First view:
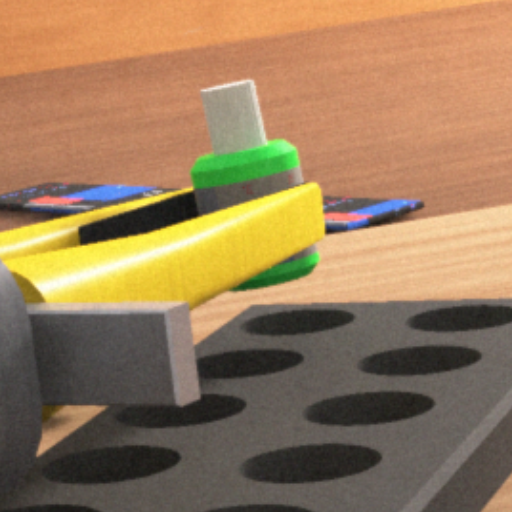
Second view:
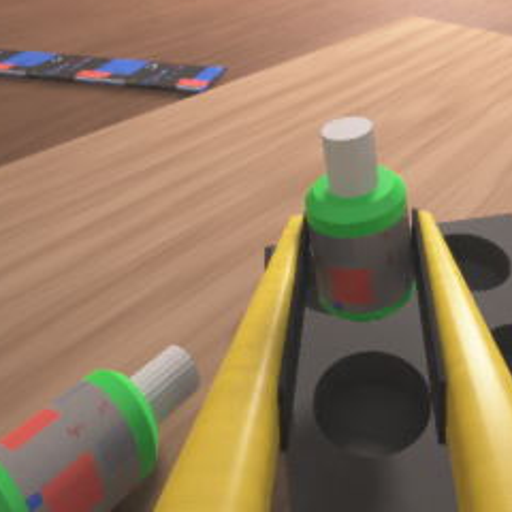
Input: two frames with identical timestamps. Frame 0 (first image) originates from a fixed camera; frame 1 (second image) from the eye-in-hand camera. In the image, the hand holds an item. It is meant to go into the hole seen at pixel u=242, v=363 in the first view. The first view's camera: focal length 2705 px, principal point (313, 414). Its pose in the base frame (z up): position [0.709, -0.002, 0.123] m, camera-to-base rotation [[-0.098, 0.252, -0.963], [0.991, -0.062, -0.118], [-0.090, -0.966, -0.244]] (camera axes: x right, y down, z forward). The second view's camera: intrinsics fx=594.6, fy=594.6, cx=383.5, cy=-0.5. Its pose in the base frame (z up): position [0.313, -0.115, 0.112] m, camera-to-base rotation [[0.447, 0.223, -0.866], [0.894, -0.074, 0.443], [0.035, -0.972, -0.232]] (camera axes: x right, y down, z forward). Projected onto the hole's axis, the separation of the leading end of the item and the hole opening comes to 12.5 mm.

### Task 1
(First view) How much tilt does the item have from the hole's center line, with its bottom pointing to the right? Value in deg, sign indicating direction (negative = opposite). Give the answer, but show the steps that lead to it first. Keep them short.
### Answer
Bottom at (269, 281)
30 mm back along its center line: (234, 123)
If it were straight, that would be at (254, 122)
The difference has a component of 19.3 px to the left
At about 5.44 px/mm, that's 19.3 / 5.44 = 3.5 mm
Its back end leans asin(3.5 / 30) = 7° that way, so its bottom points to the right
Final answer: 7
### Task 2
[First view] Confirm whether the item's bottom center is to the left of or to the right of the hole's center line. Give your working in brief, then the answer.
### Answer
Bottom at (269, 281), hole at (242, 363)
Gap along the axis ≈ 12.5 mm
Pushed straight in, it lands at (275, 346)
Its miss has a component of 34.4 px to the right
Scale that way ≈ 5.4 px/mm
Offset = 34.4 / 5.4 = 6.4 mm
Final answer: right
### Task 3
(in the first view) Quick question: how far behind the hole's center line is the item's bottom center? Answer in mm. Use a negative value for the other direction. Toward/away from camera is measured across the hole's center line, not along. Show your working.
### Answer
The first view: bottom at (269, 281), hole at (242, 363)
The second view: bottom at (368, 292), hole at (372, 399)
Let g be the gap along the axis, d the offset away from the first view's camera, and s the offset to the right in the first view
s ≈ 6.4 mm
In the first view it looks 14.8 mm out along the axis: 0.97 g + 0.22 d = 14.8
In the second view it looks -1.7 mm across the axis (right is positive): -0.58 d + 0.81 s = -1.7
Solving: g = 12.6 mm, d = 11.9 mm
Final answer: 11.9
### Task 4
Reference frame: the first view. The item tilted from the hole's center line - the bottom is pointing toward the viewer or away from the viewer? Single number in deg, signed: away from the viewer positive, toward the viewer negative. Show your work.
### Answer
If it were straight, the item would be seen about 79° from end-on
It's seen about 83° from end-on
Its back end leans 83 - 79 = 4° away from the viewer, so its bottom points toward the viewer
Final answer: -4
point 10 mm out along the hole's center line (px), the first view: (237, 310)
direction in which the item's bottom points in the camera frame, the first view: [0.21, 0.96, 0.17]
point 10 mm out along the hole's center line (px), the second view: (374, 355)
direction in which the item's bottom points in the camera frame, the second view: [0.11, 0.97, 0.23]
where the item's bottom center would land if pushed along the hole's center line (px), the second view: (366, 342)
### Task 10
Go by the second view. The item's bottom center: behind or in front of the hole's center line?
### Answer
behind
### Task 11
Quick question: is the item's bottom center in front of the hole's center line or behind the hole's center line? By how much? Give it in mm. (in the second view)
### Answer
behind, 13.4 mm
